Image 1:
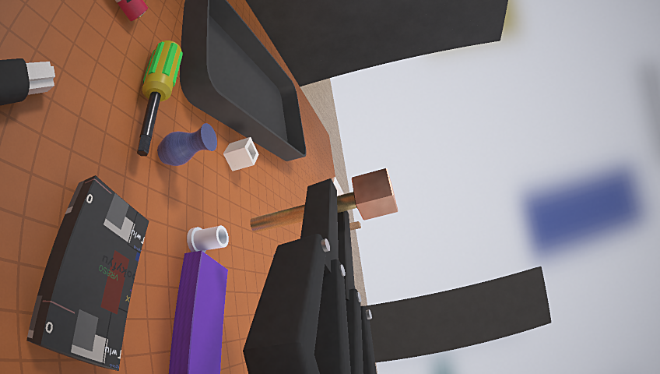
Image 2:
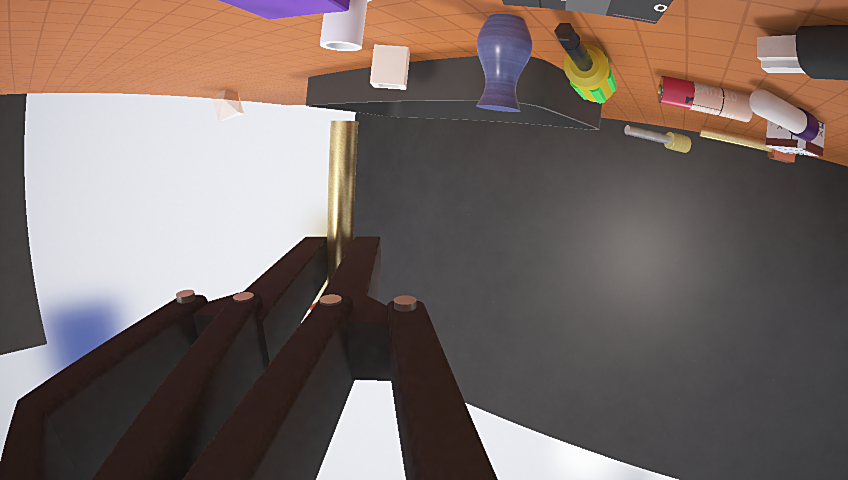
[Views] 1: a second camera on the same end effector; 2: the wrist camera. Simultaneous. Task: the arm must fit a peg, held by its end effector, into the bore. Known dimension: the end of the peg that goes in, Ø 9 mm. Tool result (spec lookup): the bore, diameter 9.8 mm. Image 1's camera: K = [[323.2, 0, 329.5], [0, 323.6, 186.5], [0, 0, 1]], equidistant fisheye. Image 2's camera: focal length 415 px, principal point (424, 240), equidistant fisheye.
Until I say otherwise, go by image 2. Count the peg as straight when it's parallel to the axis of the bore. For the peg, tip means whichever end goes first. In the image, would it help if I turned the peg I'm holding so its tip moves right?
Yes
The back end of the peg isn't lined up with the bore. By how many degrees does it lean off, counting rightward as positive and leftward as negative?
+2°
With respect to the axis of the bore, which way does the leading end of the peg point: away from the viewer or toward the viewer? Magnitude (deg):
1° toward
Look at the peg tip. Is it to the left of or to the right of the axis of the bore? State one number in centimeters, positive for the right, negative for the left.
0.37
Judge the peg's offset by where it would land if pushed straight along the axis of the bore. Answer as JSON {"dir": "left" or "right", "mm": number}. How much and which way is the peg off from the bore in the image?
{"dir": "right", "mm": 3.7}
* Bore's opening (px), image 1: (222, 236)
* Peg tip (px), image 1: (254, 225)
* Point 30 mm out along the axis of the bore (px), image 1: (264, 228)
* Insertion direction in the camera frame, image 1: [-0.95, 0.22, 0.21]
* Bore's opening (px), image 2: (340, 46)
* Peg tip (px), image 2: (344, 120)
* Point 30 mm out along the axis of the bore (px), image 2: (331, 136)
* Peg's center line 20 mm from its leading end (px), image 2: (341, 182)
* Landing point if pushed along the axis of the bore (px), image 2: (352, 46)
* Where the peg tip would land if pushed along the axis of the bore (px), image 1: (219, 232)
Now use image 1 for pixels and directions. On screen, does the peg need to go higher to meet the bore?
No
